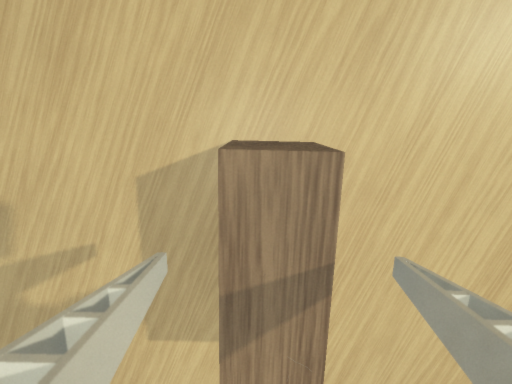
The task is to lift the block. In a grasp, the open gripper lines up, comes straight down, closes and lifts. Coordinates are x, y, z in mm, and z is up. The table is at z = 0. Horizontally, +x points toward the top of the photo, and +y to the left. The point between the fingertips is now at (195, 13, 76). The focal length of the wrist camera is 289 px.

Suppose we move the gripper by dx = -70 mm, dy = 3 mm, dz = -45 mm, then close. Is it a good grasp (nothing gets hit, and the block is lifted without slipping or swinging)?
Yes
